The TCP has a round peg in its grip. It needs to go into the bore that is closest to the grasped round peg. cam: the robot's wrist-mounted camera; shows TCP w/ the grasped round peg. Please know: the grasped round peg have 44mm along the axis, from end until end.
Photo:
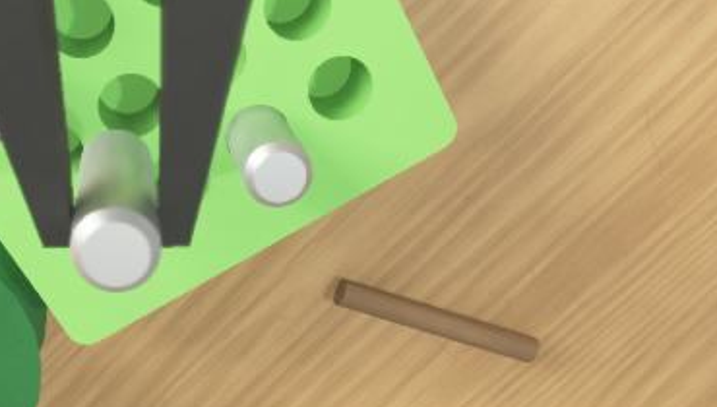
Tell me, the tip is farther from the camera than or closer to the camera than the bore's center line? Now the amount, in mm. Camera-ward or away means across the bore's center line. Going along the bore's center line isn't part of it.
2.7 mm farther
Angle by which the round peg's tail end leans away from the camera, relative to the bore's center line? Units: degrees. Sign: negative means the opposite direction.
-2
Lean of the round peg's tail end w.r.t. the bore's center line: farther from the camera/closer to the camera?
Closer
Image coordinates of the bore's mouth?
(131, 106)
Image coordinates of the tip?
(116, 162)
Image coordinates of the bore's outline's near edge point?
(127, 73)
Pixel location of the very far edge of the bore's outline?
(135, 137)
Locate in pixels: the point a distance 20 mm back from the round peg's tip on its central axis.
(116, 198)
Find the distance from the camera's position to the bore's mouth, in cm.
20.9 cm
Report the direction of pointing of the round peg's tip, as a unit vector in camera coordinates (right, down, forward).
[-0.04, -0.39, 0.92]
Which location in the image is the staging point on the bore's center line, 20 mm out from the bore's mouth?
(135, 135)
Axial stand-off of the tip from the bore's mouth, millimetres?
25.8 mm
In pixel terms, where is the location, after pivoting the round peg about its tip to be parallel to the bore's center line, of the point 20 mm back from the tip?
(120, 201)
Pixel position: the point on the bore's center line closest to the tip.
(137, 144)
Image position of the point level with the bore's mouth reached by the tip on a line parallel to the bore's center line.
(112, 121)
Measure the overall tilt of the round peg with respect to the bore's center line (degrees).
2
